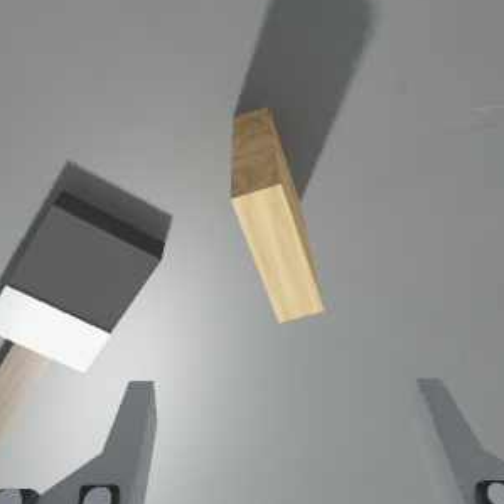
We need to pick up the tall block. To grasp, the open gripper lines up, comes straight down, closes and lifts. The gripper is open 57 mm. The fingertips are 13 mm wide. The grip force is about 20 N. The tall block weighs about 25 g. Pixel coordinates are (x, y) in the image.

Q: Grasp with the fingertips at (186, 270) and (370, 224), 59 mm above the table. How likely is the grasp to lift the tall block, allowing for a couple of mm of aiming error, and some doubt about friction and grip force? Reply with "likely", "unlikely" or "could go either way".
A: likely
